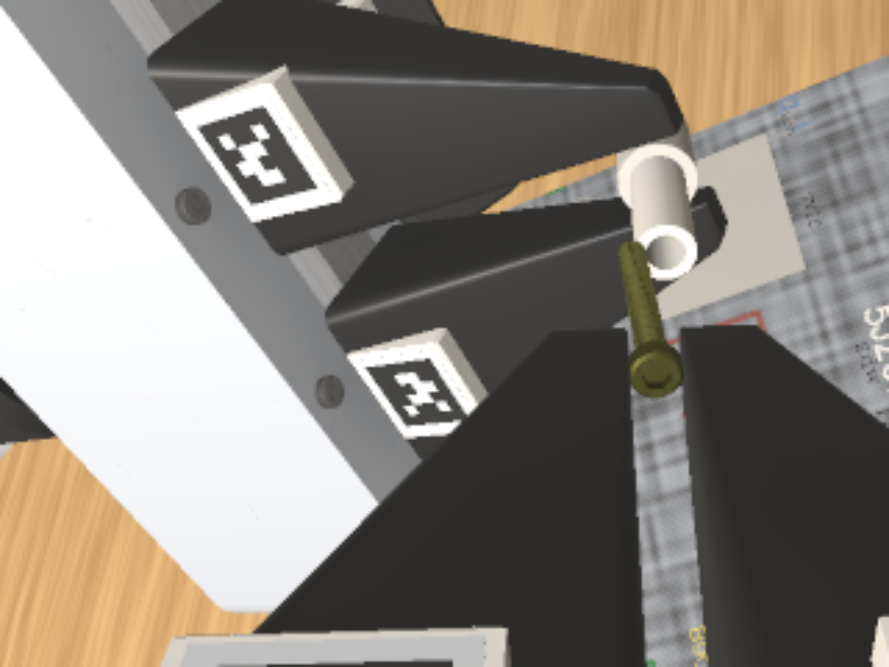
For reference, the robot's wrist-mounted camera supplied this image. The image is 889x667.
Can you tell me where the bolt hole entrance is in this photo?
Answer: [666, 252]

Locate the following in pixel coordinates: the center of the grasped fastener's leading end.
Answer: [632, 252]

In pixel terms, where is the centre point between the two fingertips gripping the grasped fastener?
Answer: [653, 343]

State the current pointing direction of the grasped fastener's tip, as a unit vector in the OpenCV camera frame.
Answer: [-0.06, -0.48, 0.88]

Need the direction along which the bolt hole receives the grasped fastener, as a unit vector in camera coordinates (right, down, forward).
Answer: [-0.01, -0.56, 0.83]

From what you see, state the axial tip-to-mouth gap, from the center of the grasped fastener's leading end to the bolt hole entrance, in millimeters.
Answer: 1.6

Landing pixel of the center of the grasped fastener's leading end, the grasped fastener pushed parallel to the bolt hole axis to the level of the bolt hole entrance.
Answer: [631, 244]

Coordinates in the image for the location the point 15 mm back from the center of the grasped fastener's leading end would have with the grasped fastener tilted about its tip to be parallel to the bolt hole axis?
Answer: [637, 330]

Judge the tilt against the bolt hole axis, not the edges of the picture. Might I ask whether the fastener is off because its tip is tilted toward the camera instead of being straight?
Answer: No

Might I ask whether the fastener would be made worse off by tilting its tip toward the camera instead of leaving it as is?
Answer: No

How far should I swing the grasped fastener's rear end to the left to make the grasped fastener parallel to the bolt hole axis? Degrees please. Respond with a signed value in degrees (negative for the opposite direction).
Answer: 3

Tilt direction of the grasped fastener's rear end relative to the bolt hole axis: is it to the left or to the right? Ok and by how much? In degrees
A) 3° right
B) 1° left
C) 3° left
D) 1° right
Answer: A

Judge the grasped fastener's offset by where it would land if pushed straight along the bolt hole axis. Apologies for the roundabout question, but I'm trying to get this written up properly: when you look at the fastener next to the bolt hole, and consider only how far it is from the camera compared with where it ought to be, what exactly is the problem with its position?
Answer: It's too close to the camera
